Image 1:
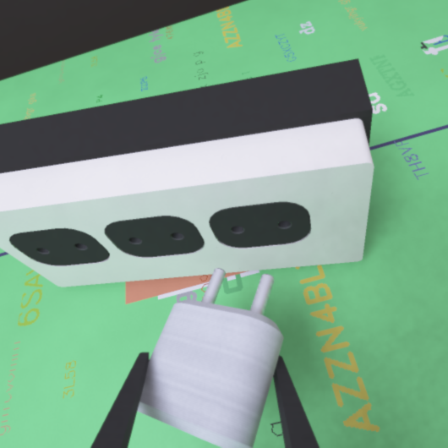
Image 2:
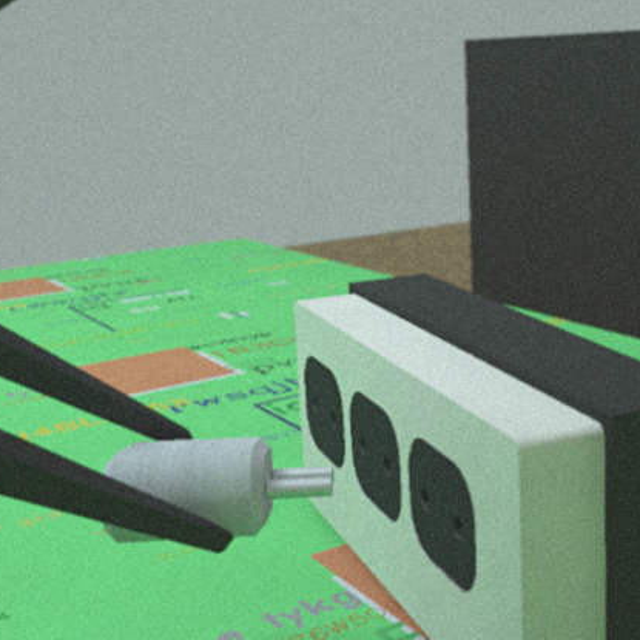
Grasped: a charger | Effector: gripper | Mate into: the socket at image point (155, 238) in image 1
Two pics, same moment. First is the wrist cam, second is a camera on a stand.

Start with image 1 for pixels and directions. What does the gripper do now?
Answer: Swing the charger's tail end 18° right and 6° closer to the camera, pivoting on its leading end. Turn it 13° clockwise, as seen from its tail end. Move the charger 33.9 mm left and 24.4 mm farther from the camera. Then guide it straight in.
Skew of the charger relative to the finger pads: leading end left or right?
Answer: right
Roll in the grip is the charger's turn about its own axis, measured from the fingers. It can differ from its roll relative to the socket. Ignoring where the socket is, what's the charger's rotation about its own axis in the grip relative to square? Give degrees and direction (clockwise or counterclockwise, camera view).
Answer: 30° counterclockwise
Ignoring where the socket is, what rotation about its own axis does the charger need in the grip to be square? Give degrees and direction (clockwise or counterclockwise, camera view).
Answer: 30° clockwise
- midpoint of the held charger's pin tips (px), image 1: (243, 273)
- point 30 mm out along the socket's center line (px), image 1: (145, 307)
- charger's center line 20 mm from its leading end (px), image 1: (223, 329)
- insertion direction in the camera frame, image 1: [0.01, -0.83, 0.55]
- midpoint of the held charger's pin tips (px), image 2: (333, 480)
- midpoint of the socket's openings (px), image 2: (374, 455)
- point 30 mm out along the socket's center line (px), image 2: (269, 474)
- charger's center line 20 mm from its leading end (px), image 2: (247, 484)
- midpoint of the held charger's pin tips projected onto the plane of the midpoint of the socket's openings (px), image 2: (430, 461)
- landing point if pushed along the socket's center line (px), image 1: (243, 213)
